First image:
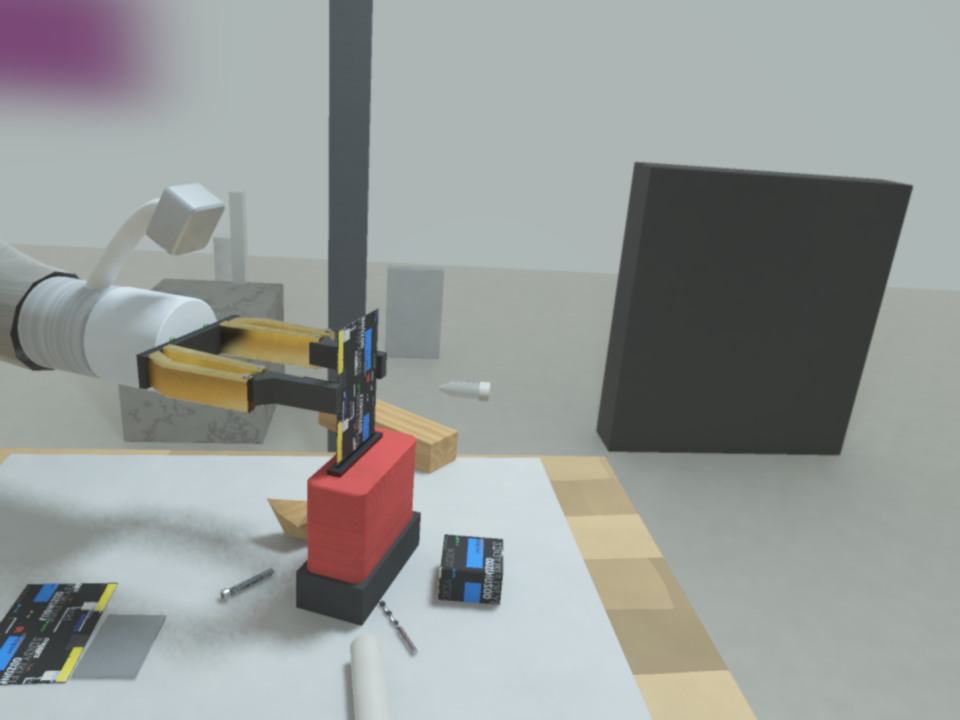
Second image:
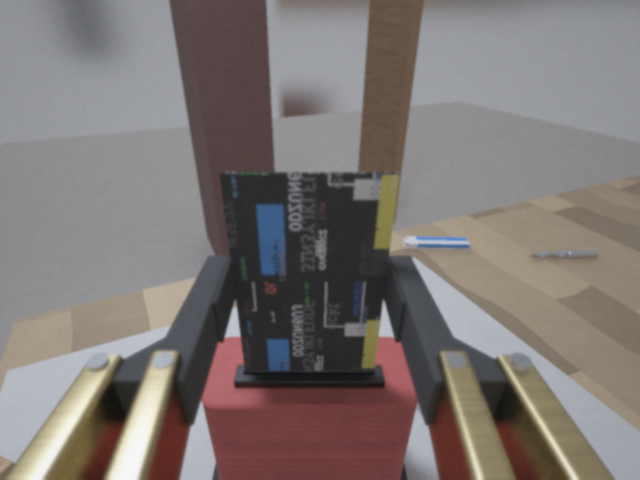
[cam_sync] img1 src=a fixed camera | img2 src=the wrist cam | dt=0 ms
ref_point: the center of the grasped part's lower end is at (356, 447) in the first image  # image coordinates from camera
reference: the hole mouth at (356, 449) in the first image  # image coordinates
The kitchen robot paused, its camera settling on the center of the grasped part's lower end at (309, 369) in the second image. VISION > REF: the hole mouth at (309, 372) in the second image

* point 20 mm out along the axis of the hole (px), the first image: (357, 421)
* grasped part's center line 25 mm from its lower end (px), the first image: (357, 411)
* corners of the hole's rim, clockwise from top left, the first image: (335, 467), (372, 433), (375, 433), (338, 467)
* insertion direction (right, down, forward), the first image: [-0.08, 0.93, 0.35]
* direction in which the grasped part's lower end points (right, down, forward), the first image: [-0.08, 0.93, 0.35]
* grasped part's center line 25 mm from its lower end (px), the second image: (309, 325)
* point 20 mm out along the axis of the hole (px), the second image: (309, 337)
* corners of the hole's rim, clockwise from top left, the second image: (246, 371), (372, 371), (373, 374), (245, 374)
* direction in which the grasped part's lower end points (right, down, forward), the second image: [0.00, 0.86, 0.50]
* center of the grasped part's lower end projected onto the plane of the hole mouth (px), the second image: (309, 372)
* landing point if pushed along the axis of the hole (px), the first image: (356, 449)
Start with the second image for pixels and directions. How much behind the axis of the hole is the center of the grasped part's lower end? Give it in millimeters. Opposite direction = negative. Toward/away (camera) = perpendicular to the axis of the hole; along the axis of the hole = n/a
0.0
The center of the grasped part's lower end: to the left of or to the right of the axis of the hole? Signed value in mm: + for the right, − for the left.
0.0
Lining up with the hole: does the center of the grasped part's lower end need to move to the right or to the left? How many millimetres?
0.0 mm
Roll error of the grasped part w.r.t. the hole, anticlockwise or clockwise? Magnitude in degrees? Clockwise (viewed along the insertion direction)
0°
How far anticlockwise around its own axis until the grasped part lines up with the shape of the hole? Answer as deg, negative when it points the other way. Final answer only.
0
